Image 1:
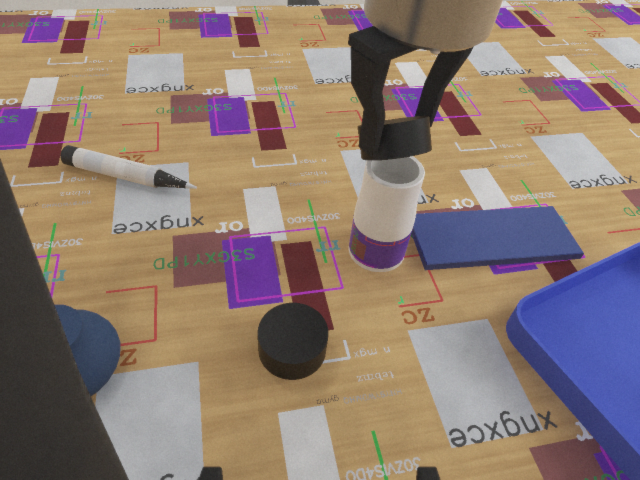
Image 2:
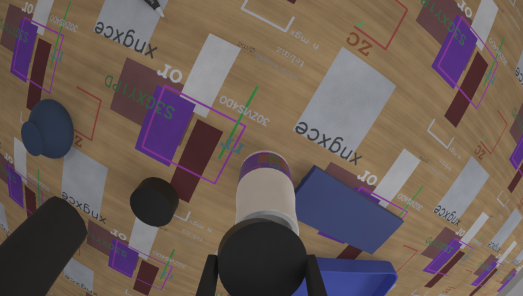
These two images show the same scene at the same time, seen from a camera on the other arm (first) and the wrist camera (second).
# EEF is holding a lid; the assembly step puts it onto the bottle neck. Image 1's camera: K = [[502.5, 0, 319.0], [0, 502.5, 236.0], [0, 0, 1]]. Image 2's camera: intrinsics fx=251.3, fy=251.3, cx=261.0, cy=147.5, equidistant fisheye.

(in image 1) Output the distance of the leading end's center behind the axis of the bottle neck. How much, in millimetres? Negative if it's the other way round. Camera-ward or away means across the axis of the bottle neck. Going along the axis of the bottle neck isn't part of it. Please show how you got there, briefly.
Image 1: leading end at (396, 154), bottle neck at (395, 167)
Image 2: leading end at (257, 256), bottle neck at (266, 235)
Let g be the gap along the axis, d the offset away from image 1's camera, and s the offset to the right in image 1
s ≈ -1.2 mm
In image 1 it looks 8.2 mm out along the axis: 0.79 g + 0.62 d = 8.2
In image 2 it looks 11.4 mm out along the axis: 0.66 g - 0.42 d + 0.62 s = 11.4
Solving: g = 14.8 mm, d = -5.6 mm
=> -5.6

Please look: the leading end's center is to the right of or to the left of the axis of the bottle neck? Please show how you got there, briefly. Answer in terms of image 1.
Leading end at (396, 154), bottle neck at (395, 167)
Gap along the axis ≈ 14.8 mm
Pushed straight on, it lands at (392, 172)
Its miss has a component of 1.9 px to the left
Scale that way ≈ 1.58 px/mm
Offset = 1.9 / 1.58 = 1.2 mm
=> Left

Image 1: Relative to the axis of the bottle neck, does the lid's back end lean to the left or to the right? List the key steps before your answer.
Leading end at (396, 154)
20 mm back along its center line: (392, 121)
If it were straight, that would be at (402, 126)
The difference has a component of 10.8 px to the left
At about 1.69 px/mm, that's 10.8 / 1.69 = 6.4 mm
Its back end leans asin(6.4 / 20) = 19° that way, so its leading end points to the right
=> Left

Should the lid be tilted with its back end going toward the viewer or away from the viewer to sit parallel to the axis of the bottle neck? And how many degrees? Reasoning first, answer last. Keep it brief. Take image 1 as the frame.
If it were straight, the lid would be seen about 53° from end-on
It's seen about 83° from end-on
Its back end leans 83 - 53 = 30° away from the viewer, so its leading end points toward the viewer
=> Toward, 30°

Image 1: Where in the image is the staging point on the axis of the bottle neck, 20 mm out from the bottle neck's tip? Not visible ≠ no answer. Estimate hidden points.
(401, 142)

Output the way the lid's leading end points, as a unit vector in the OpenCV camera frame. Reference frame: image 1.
[0.15, 0.95, 0.26]

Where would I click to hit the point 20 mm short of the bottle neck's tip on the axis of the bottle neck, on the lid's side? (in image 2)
(267, 260)

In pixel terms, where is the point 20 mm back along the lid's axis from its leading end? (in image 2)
(264, 266)

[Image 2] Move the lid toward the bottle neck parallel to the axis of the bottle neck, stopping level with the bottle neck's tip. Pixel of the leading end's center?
(257, 238)
